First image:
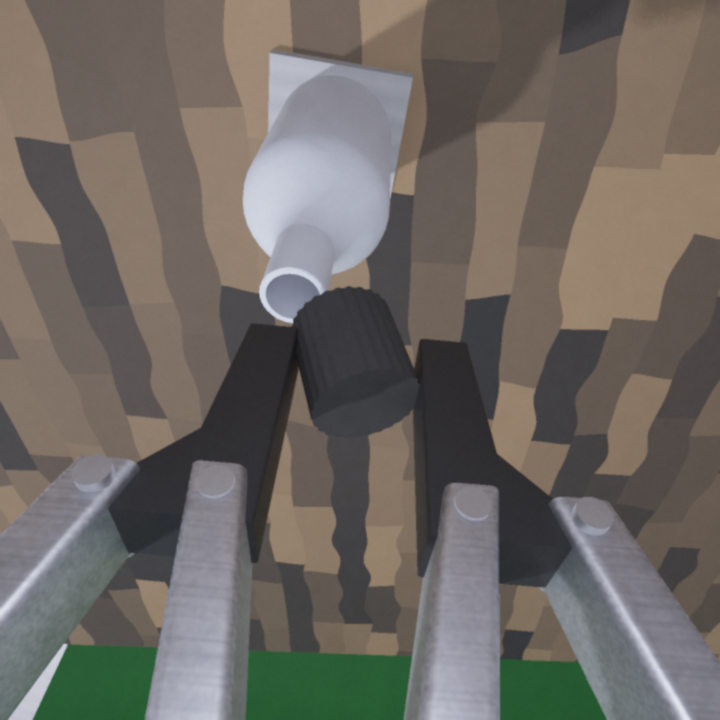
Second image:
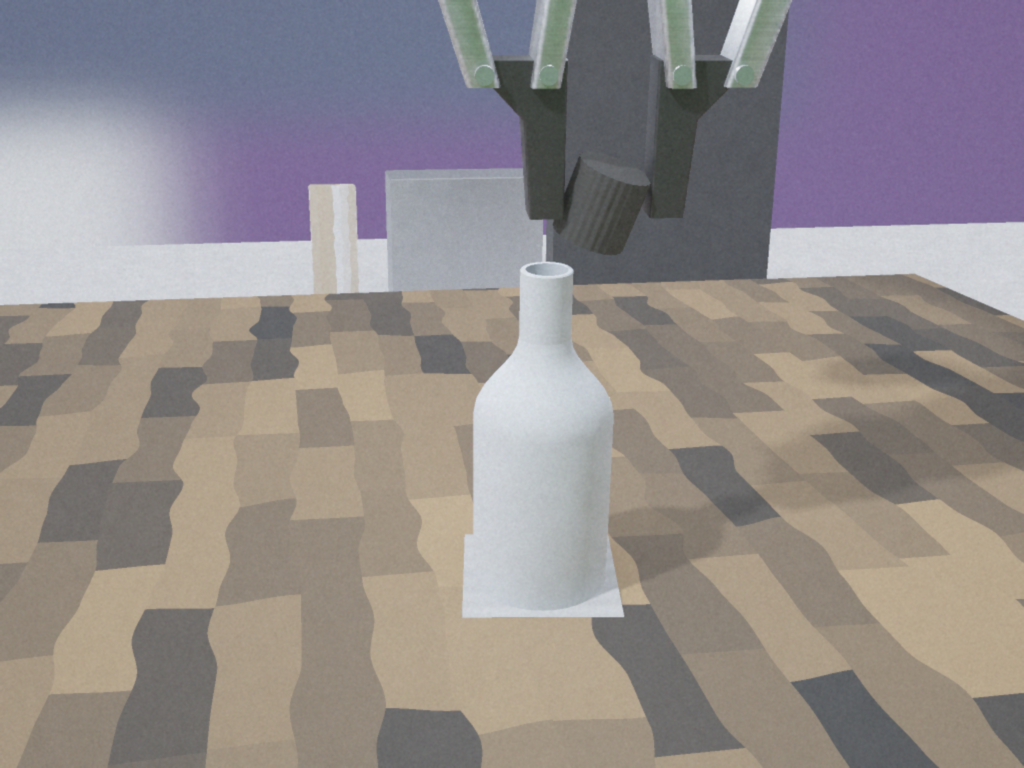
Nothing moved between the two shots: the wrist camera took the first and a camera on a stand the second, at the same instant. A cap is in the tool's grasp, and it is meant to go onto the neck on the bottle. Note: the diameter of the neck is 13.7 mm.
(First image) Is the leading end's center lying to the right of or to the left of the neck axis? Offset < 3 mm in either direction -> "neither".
right

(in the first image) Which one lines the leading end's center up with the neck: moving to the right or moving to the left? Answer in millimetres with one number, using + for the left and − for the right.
10.2

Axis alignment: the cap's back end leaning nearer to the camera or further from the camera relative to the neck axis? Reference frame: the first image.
further

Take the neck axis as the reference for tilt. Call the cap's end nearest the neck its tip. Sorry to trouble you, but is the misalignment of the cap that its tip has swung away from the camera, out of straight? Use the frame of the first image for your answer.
No

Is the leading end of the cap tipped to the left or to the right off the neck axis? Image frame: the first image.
left

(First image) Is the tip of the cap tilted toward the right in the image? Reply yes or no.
no
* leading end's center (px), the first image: (341, 324)
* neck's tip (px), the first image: (293, 297)
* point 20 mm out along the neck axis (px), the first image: (275, 363)
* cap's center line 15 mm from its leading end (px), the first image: (360, 386)
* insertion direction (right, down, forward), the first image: [0.05, -0.67, 0.74]
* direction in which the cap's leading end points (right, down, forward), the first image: [-0.25, -0.75, 0.61]
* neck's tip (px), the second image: (546, 269)
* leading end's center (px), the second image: (587, 237)
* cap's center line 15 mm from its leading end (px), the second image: (609, 183)
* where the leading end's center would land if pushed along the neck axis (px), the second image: (586, 268)
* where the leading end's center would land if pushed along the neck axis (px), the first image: (344, 299)

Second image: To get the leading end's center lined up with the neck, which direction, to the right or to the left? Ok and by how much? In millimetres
left, 10.2 mm

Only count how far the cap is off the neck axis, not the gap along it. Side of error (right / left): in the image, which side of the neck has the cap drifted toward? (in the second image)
Right
